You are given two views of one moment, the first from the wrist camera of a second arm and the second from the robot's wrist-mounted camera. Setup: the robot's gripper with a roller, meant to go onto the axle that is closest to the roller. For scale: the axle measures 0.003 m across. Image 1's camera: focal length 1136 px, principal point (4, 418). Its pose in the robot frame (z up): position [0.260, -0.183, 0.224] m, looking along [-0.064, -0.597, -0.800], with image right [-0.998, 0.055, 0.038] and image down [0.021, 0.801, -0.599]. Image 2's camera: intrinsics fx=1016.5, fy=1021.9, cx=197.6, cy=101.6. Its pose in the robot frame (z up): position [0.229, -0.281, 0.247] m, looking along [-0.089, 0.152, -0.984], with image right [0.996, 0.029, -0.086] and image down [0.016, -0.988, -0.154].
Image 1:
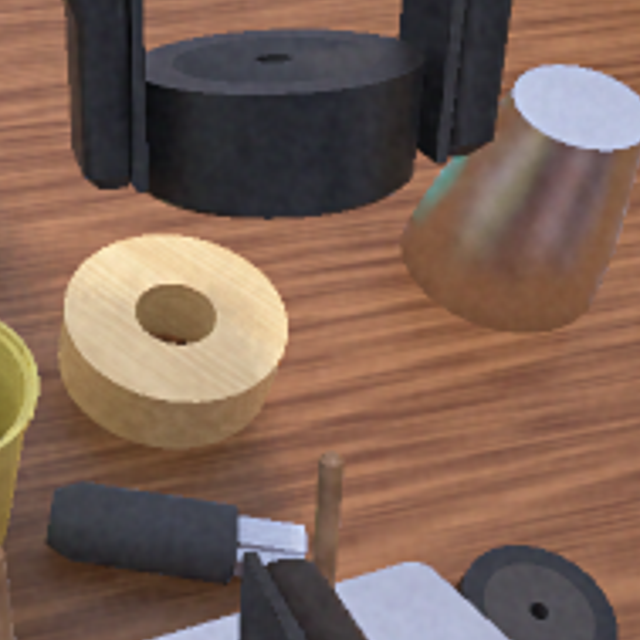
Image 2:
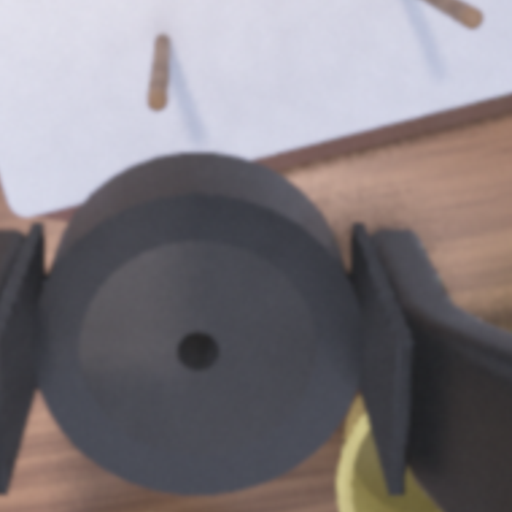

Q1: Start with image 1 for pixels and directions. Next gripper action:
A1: Move the roller 8.7 mm right and 11.1 mm closer to the camera. Then guide it straight on.
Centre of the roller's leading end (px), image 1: (270, 174)
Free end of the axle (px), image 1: (331, 454)
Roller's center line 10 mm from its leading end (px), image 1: (273, 89)
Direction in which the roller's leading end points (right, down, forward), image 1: [0.08, 0.87, 0.49]
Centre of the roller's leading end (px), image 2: (198, 289)
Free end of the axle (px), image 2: (157, 102)
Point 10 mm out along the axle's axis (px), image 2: (155, 121)
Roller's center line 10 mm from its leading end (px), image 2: (198, 334)
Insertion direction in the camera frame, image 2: [-0.02, -0.24, 0.97]
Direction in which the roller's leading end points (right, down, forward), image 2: [0.00, -0.26, 0.96]
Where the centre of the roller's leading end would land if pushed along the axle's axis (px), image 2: (194, 194)
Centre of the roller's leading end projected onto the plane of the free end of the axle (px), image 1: (263, 405)
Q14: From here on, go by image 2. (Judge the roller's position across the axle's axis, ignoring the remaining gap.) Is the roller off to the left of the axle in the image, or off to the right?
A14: It's off to the right.
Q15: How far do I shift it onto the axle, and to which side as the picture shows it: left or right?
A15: 5.3 mm to the left
